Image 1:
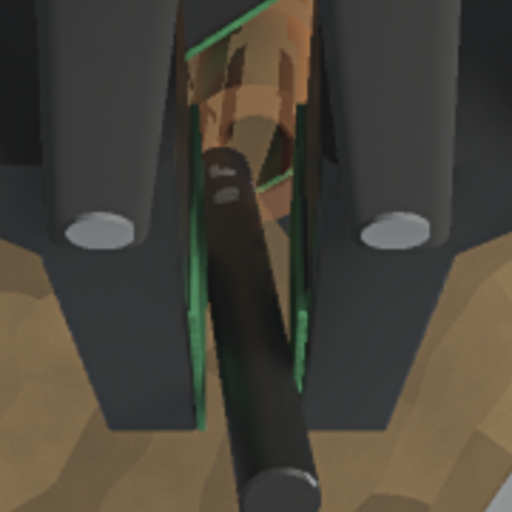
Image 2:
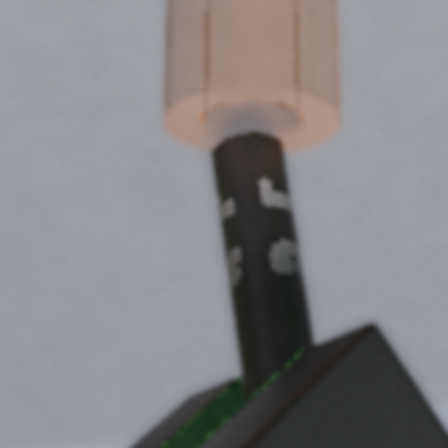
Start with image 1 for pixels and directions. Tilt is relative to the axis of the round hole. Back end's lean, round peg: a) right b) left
a

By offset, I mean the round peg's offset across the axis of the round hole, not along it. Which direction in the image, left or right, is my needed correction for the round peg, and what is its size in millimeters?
Right, 3.5 mm

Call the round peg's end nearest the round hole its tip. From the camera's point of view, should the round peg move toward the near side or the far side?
Toward the near side.

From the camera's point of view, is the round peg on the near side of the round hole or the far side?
The far side.

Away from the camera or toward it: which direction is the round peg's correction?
Toward the camera.

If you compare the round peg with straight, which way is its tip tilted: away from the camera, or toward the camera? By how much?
Toward the camera, 4 degrees

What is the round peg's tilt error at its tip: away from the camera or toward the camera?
The tip is off by 4° toward the camera.
